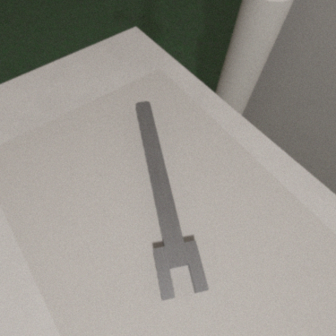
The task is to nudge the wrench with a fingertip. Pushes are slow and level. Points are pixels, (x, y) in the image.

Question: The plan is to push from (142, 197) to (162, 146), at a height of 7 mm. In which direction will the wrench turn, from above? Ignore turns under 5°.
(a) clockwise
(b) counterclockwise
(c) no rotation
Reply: a
